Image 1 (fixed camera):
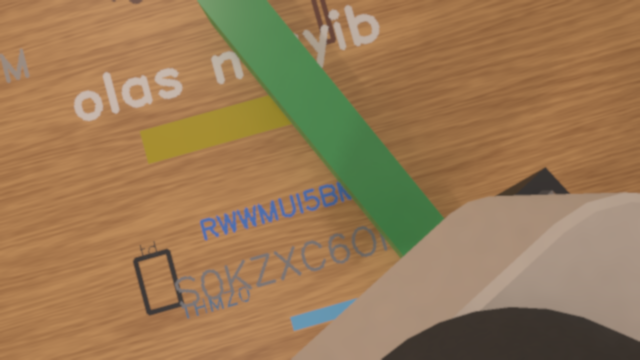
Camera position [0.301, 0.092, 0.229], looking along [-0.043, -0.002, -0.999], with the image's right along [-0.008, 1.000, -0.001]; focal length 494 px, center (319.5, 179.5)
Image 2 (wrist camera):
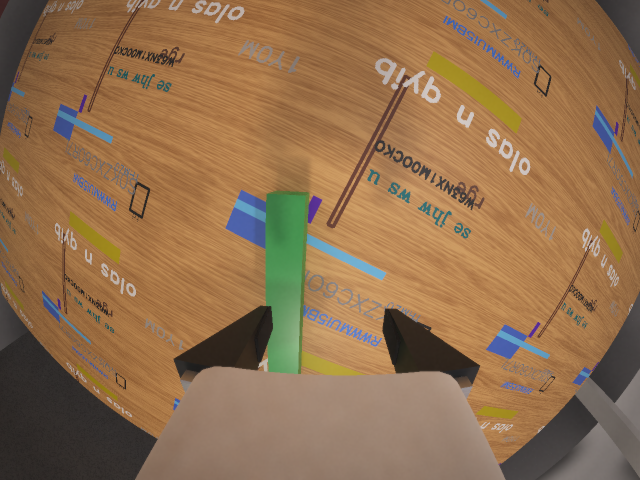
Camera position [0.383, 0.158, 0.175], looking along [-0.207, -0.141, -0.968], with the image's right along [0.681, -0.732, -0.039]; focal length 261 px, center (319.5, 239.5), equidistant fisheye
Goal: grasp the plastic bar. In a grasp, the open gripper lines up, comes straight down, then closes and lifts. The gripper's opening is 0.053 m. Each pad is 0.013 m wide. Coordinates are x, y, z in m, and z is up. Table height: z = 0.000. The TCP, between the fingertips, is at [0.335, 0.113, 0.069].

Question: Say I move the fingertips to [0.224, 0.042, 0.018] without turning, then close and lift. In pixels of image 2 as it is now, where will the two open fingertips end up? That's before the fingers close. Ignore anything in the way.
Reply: [270, 404] and [329, 408]

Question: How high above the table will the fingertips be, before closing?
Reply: 0.018 m

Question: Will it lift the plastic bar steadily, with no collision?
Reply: Yes
